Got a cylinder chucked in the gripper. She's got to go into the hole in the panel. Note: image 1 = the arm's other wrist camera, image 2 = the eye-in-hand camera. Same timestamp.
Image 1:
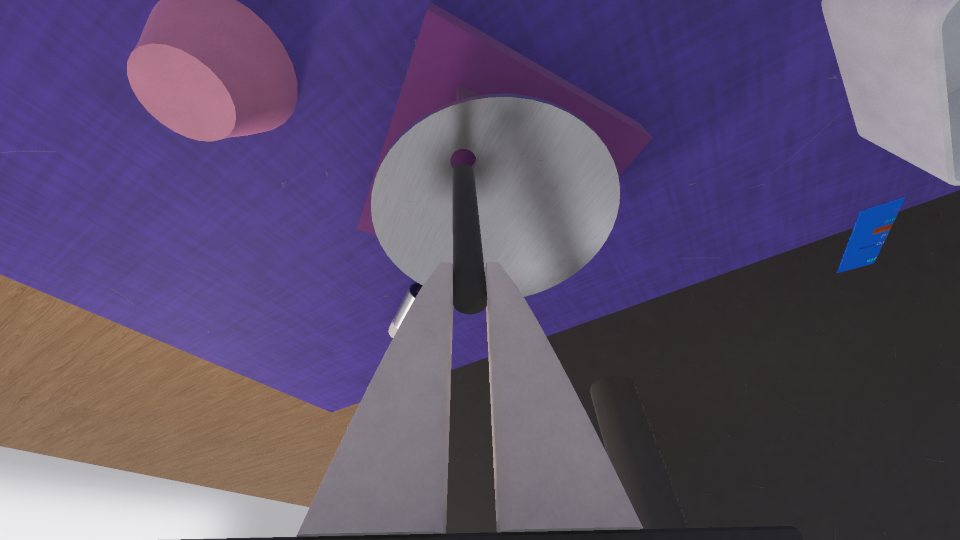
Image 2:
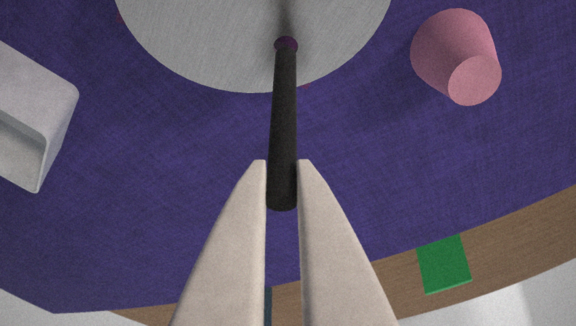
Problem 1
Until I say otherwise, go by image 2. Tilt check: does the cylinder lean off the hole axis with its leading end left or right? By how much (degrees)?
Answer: Right, 1°

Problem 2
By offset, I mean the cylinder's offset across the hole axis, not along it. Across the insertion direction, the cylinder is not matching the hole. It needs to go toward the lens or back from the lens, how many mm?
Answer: Back from the lens, 1 mm.

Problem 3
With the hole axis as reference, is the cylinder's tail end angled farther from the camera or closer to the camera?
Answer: Farther

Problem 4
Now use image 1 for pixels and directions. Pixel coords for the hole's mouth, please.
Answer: (463,161)

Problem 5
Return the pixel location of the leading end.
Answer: (463,174)

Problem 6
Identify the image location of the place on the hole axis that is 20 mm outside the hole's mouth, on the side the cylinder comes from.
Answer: (463,184)

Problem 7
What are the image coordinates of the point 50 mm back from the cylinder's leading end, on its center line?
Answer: (467,242)

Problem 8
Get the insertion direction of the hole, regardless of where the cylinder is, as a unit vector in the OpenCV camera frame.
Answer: [-0.03, -0.70, 0.71]

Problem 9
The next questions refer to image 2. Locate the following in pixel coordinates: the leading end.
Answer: (285,55)

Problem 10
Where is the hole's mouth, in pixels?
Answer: (285,46)

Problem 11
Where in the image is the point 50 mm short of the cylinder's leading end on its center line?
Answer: (283,135)

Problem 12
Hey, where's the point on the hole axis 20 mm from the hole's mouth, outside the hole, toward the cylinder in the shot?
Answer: (285,68)

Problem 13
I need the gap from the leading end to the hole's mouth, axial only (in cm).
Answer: 1.0 cm

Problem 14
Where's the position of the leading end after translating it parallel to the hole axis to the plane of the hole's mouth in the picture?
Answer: (285,45)

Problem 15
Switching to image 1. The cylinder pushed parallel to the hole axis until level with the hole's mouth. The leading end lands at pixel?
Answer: (463,162)

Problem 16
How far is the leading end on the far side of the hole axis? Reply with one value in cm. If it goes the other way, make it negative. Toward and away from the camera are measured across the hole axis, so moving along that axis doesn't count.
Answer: 0.1
